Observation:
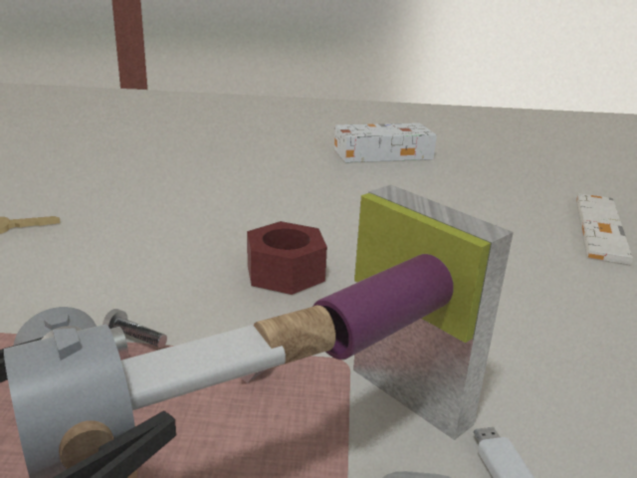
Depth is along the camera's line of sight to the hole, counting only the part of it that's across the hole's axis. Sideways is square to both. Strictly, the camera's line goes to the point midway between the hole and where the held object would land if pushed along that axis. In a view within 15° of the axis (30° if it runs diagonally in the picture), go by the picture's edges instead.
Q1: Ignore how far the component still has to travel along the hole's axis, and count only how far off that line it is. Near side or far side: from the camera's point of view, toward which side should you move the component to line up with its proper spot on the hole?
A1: Far side
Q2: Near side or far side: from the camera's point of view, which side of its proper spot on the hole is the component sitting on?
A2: Near side
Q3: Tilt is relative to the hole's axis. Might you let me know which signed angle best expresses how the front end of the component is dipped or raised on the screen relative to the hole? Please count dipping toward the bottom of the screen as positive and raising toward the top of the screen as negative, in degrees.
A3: +9°
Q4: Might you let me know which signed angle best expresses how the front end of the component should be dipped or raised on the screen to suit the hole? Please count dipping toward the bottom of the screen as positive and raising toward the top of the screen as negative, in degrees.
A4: -9°
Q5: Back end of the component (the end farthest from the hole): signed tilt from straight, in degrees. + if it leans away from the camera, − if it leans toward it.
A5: 10°
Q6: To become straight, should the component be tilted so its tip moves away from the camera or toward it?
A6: It should be tilted so its tip moves away from the camera.
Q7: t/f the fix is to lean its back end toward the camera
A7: true
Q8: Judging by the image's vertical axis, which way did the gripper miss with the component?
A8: Up
